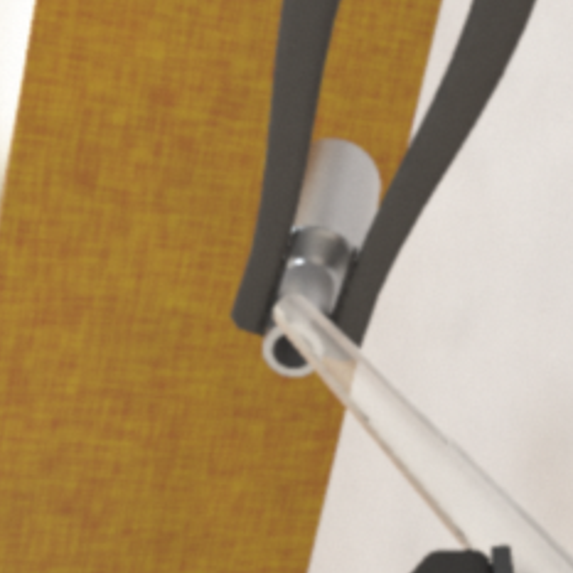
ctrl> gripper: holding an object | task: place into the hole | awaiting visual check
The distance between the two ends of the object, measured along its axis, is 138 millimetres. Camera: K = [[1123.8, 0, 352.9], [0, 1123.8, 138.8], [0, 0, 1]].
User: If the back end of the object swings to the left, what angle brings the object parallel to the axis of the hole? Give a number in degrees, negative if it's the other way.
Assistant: +14.2

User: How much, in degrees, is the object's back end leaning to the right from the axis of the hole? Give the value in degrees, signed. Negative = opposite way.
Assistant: +14.2

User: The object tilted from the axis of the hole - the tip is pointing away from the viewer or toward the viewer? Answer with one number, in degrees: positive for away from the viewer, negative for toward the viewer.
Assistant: +19.2

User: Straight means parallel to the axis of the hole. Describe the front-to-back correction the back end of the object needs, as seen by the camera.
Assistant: Leaning away from the camera

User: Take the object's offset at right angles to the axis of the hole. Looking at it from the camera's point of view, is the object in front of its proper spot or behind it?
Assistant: front

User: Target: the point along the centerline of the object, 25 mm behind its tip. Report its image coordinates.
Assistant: (320, 342)

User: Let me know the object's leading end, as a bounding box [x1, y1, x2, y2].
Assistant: [274, 293, 311, 331]

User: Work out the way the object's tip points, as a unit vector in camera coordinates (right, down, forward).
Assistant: [-0.25, -0.06, 0.97]

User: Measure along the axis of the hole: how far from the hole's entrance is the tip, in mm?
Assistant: 16 mm
